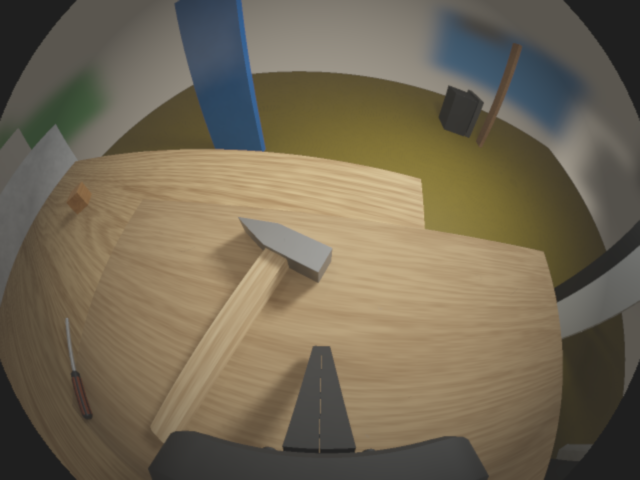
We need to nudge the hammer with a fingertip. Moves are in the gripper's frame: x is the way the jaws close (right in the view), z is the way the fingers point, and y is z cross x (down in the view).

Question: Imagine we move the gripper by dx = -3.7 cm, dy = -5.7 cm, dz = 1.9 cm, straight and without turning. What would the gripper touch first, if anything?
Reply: Nothing

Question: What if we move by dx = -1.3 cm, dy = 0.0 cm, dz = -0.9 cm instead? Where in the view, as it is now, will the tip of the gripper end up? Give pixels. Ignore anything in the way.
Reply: [303, 353]

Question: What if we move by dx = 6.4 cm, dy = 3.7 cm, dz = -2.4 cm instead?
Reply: [402, 396]

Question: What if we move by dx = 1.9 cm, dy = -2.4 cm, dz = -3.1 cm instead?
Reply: [353, 346]

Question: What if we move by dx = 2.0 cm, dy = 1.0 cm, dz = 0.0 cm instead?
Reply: [347, 357]
